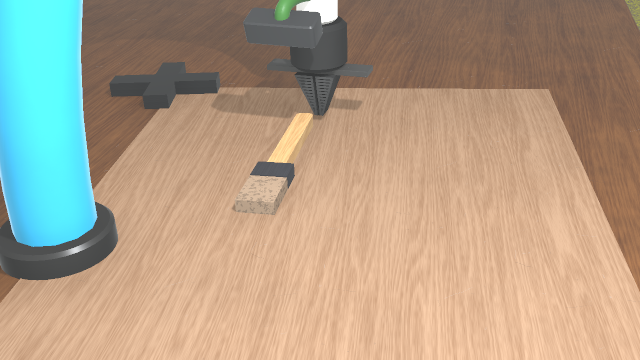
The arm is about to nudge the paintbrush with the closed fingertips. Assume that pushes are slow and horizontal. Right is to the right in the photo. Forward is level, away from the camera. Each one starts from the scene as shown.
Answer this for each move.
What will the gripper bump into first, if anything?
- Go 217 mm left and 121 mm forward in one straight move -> The cross-shaped plastic block
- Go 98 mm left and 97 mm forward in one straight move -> Nothing
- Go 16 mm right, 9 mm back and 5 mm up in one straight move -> Nothing
